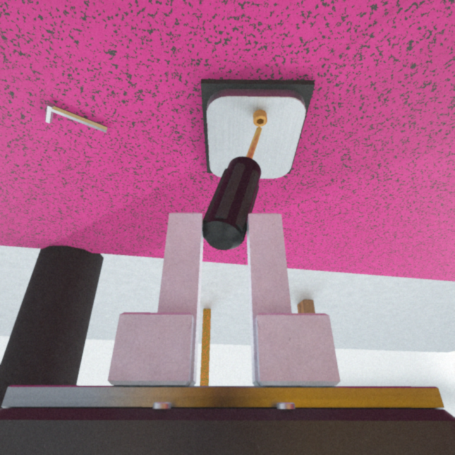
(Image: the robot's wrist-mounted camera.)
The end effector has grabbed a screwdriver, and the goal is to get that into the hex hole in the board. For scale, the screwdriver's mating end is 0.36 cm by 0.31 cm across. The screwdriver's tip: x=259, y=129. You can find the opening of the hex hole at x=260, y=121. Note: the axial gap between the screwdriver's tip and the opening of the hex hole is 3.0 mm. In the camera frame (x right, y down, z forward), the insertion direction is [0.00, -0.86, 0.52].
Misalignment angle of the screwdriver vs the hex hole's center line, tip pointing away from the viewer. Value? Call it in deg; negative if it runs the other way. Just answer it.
13
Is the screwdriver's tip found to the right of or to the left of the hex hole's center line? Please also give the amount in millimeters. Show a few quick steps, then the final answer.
Tip at x=259, y=129, hex hole at x=260, y=121
Gap along the axis ≈ 3.0 mm
Pushed straight in, it lands at x=259, y=125
Its miss has a component of 1.6 px to the left
Scale that way ≈ 1.7 px/mm
Offset = 1.6 / 1.7 = 0.9 mm
Answer: 0.9 mm left
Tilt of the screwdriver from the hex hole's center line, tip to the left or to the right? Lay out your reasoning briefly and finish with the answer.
Tip at x=259, y=129
50 mm back along its center line: x=240, y=181
If it were straight, that would be at x=264, y=197
The difference has a component of 21.9 px to the left
At about 2.02 px/mm, that's 21.9 / 2.02 = 10.8 mm
Its tail end leans asin(10.8 / 50) = 12° that way, so its tip points to the right
Answer: right
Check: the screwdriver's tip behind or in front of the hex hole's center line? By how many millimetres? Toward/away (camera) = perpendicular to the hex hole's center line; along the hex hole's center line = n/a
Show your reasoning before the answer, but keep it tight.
Tip at x=259, y=129, hex hole at x=260, y=121
Gap along the axis ≈ 3.0 mm
Pushed straight in, it lands at x=259, y=125
Its miss has a component of 3.8 px away from the viewer
Scale that way ≈ 1.35 px/mm
Offset = 3.8 / 1.35 = 2.8 mm
Answer: 2.8 mm behind
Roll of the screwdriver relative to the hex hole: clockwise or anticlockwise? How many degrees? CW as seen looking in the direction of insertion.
Can't tell exactly from this view: somewhere between 40 degrees clockwise and 7 degrees anticlockwise. A closer look or another angle would help.
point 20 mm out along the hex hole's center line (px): x=262, y=146
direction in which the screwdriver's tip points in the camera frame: [0.25, -0.72, 0.65]
